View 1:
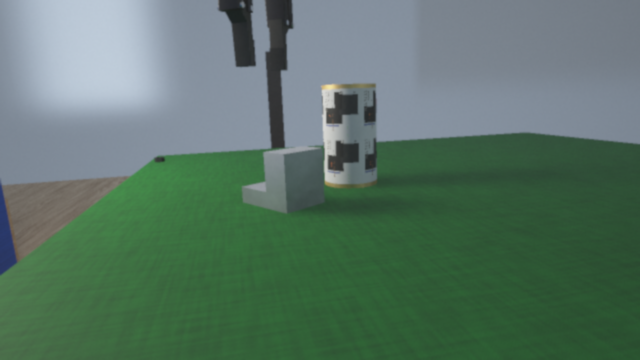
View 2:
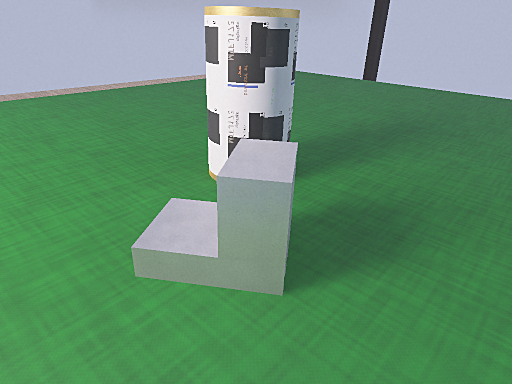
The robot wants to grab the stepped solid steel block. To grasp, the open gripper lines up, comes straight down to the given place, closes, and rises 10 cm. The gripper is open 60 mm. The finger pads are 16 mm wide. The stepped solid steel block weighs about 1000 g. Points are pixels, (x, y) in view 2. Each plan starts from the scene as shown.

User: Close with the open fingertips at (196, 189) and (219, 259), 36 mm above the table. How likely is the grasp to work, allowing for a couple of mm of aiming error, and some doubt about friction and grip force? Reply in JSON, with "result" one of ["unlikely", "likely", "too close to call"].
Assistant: {"result": "unlikely"}

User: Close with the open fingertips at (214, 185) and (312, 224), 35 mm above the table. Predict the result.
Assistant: It swings in the fingers, since they grip too far from its center of mass.

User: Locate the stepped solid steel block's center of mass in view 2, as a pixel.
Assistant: (239, 219)
